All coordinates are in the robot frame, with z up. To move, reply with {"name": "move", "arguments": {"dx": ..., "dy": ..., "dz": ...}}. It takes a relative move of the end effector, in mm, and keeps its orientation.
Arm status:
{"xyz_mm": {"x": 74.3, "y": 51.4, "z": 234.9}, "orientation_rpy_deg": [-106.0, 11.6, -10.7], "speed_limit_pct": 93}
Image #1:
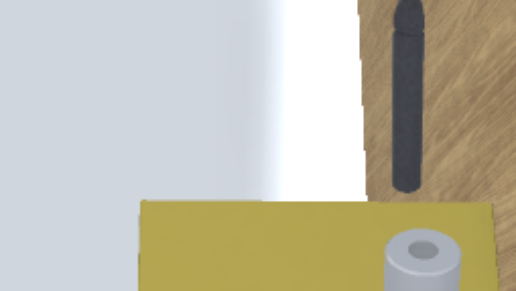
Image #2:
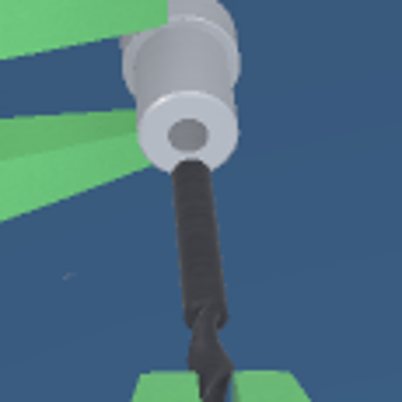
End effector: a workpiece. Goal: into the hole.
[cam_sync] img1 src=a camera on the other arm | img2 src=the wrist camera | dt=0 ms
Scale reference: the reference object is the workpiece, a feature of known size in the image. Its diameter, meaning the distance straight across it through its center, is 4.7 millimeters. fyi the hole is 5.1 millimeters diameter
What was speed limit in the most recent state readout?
93%

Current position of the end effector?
{"x": 74.3, "y": 51.4, "z": 234.9}
